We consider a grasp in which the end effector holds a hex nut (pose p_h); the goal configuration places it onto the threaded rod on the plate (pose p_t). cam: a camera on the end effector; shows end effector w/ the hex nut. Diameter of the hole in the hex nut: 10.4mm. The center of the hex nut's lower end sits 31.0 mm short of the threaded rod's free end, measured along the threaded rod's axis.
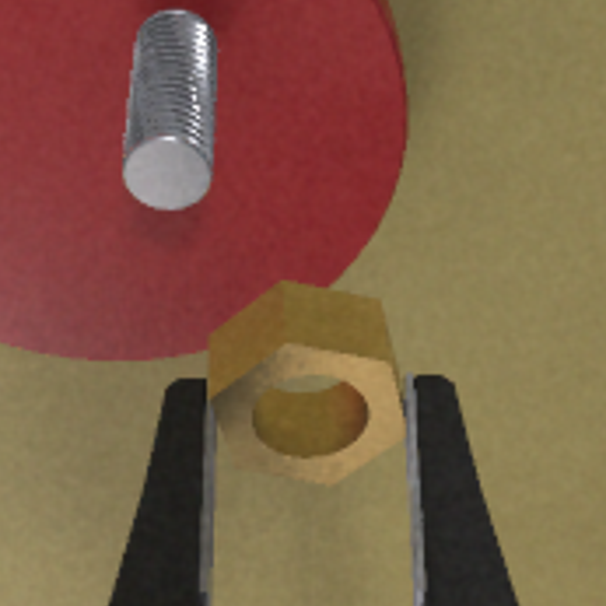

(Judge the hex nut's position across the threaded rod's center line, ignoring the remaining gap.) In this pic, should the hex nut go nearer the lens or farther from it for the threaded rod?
Farther
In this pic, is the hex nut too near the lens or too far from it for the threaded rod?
Too near
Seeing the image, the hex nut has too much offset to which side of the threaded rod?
The right
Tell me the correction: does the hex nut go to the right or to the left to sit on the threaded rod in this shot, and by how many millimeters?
To the left, 14.1 millimeters
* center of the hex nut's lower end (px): (304, 352)
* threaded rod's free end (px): (167, 175)
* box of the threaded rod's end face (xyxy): [122, 138, 211, 211]
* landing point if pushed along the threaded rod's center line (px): (299, 152)
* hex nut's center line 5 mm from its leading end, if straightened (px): (305, 390)
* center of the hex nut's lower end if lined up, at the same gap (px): (152, 375)
